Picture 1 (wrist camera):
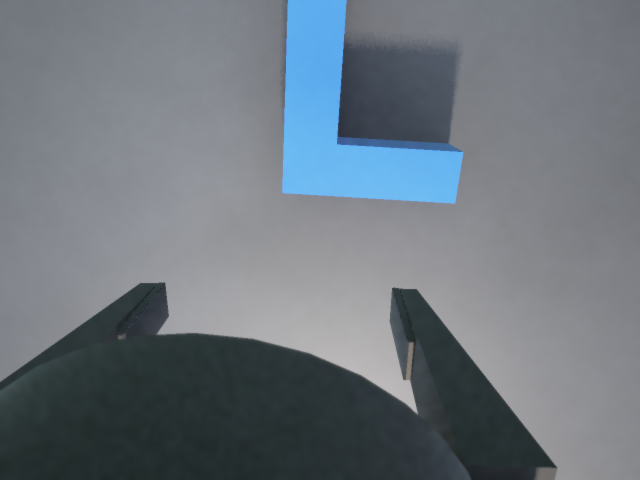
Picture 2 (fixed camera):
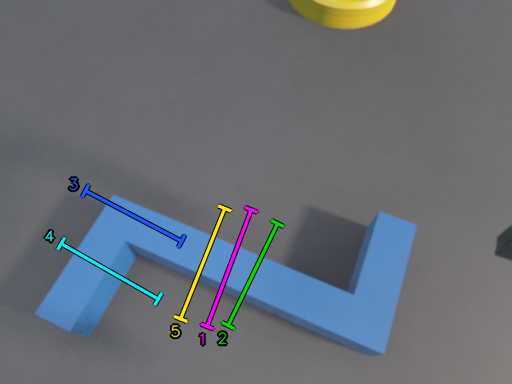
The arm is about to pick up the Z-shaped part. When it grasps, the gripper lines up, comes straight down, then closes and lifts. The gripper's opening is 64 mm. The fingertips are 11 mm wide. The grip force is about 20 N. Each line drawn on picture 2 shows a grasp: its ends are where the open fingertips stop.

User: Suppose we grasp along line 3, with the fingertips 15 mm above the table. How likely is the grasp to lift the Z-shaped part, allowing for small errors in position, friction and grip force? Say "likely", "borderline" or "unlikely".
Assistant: unlikely

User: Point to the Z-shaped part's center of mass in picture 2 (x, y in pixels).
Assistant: [237, 272]
